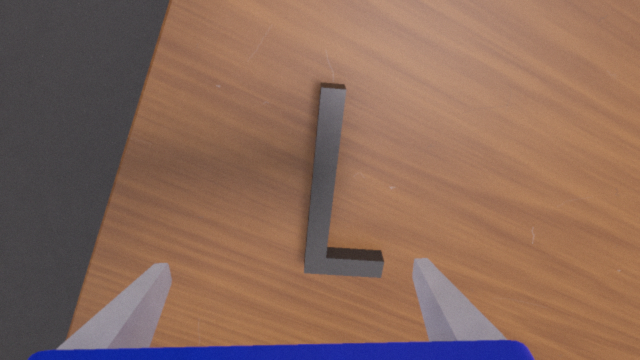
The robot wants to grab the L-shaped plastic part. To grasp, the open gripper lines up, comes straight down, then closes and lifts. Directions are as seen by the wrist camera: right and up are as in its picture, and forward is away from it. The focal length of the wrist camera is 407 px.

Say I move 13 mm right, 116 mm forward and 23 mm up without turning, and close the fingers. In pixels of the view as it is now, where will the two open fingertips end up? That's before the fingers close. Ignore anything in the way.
(246, 203) and (394, 201)

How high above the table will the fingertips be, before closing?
9 mm

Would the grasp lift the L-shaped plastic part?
Yes
